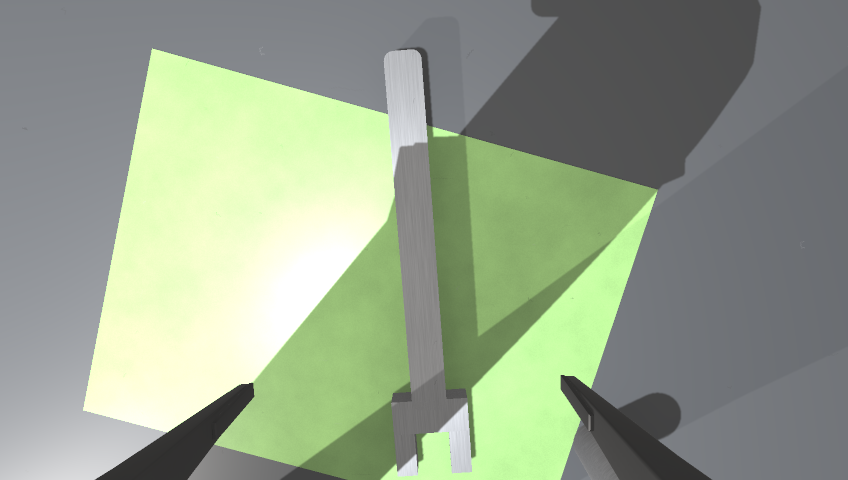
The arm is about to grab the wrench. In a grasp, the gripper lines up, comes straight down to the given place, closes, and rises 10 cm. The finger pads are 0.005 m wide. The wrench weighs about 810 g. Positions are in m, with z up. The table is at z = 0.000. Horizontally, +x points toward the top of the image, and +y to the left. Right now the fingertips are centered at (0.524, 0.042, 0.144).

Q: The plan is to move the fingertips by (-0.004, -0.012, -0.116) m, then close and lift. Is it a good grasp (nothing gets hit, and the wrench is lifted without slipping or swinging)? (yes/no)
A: no

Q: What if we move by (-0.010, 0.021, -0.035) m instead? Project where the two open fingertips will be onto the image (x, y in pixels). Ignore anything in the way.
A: (239, 374) and (483, 368)

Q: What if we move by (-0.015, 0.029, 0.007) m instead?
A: (161, 440) and (475, 432)

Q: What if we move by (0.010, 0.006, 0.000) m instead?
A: (235, 361) and (543, 353)

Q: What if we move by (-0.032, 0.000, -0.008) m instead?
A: (266, 460) and (550, 454)

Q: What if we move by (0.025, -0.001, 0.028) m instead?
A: (210, 349) and (599, 339)

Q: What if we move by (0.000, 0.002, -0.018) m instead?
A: (268, 368) and (540, 361)

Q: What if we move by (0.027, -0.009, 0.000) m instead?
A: (276, 313) and (590, 304)

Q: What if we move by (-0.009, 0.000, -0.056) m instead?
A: (303, 353) and (523, 347)
